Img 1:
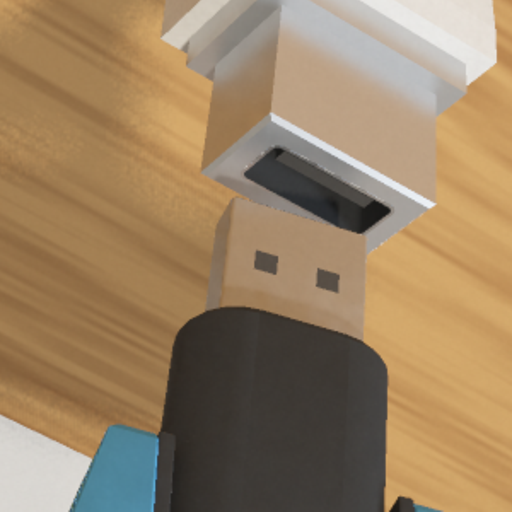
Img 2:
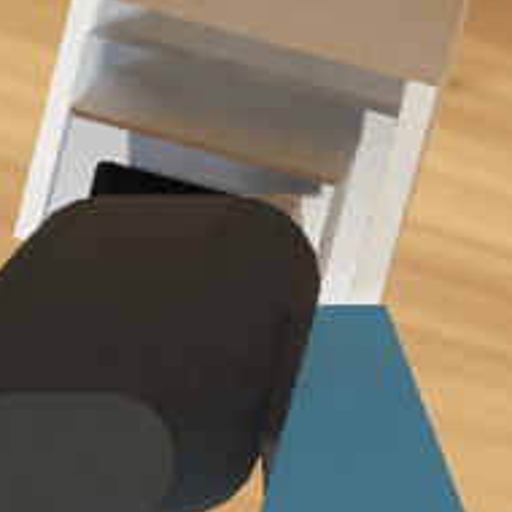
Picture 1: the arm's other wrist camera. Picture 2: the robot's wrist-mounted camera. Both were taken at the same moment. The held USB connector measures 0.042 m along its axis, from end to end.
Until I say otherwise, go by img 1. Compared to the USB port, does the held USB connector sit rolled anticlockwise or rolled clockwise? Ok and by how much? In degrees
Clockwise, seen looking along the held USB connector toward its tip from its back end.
16° anticlockwise

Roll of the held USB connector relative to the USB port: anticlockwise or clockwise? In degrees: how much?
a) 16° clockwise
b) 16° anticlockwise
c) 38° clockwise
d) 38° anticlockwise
b

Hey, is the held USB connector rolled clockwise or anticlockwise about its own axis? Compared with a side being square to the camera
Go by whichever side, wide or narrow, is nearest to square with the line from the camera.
clockwise

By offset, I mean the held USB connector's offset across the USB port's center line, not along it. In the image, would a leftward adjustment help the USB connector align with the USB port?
No

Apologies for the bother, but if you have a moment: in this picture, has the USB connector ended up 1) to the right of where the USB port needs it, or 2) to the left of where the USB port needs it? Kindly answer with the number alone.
2
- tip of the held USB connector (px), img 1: (291, 229)
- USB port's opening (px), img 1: (317, 192)
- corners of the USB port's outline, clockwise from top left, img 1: (241, 174), (276, 145), (394, 209), (357, 237)
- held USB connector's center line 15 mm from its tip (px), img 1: (278, 389)
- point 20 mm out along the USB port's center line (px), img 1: (303, 401)
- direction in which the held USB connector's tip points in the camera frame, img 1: [0.07, -0.63, 0.77]
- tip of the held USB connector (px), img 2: (205, 229)
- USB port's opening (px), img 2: (185, 221)
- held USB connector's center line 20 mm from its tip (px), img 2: (147, 321)
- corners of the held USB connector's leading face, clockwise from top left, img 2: (105, 194), (302, 193), (304, 264), (108, 265)
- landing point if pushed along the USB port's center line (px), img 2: (215, 213)
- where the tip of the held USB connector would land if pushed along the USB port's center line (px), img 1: (295, 189)
